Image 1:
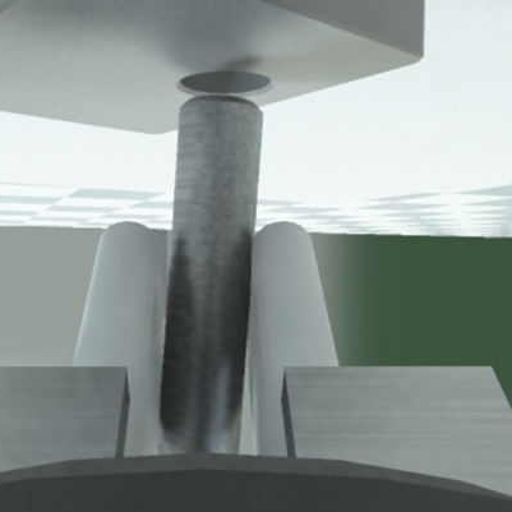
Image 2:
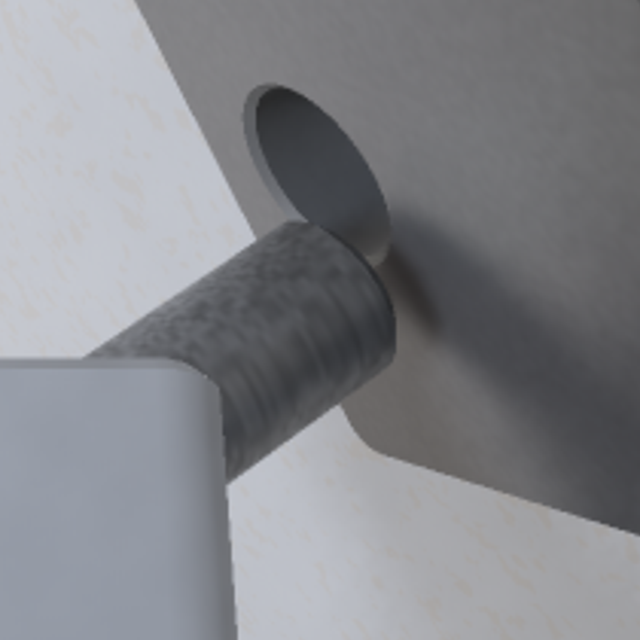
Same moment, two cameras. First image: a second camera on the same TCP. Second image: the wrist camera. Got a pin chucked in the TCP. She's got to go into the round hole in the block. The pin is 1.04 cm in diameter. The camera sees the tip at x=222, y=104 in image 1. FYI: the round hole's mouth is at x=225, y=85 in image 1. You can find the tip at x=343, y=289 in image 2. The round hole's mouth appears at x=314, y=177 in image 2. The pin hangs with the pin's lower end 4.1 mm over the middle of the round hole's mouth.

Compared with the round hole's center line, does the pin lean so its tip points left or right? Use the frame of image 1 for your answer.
Right
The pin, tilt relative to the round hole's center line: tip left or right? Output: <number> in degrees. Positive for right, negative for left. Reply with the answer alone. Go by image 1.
+4
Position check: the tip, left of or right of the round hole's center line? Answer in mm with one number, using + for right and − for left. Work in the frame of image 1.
0
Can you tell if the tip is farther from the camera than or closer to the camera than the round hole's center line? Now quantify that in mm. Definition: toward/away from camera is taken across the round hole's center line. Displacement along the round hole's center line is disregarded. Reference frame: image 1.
7 mm closer
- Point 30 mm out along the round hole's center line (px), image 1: x=225, y=311
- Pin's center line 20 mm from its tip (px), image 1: x=210, y=267
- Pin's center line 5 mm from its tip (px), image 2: x=280, y=333
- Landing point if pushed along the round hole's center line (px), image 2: x=394, y=251
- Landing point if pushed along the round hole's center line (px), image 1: x=222, y=70
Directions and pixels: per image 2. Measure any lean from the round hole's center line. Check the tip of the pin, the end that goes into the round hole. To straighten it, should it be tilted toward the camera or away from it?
Toward the camera
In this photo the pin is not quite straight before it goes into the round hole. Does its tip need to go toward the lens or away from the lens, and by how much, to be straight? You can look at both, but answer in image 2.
Toward the lens, 4°
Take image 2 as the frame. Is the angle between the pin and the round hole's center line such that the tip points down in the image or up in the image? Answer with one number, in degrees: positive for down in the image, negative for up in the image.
+1
